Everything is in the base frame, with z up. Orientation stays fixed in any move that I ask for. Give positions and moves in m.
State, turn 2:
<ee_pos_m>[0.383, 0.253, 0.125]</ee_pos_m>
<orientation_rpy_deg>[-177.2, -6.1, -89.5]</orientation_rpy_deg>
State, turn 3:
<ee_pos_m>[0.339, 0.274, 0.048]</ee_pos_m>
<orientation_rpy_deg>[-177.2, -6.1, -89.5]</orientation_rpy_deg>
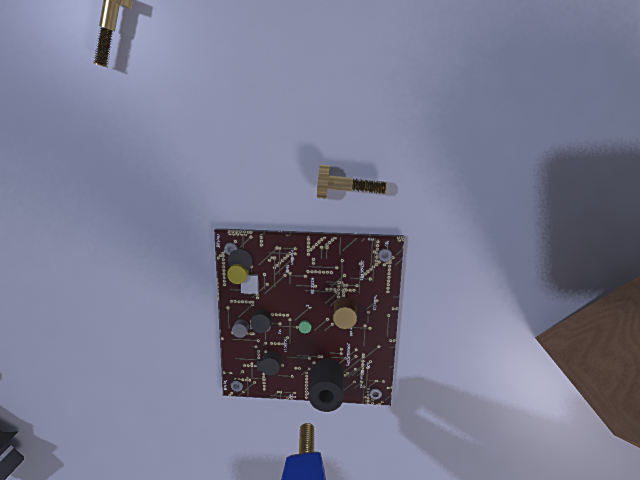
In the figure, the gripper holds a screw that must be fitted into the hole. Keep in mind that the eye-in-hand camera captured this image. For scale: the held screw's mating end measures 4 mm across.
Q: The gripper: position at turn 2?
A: [0.383, 0.253, 0.125]
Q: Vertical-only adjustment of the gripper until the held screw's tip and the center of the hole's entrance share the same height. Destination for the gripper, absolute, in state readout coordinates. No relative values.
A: [0.339, 0.274, 0.033]
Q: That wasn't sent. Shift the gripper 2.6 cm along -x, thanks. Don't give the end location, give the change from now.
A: [-0.026, 0.000, 0.000]
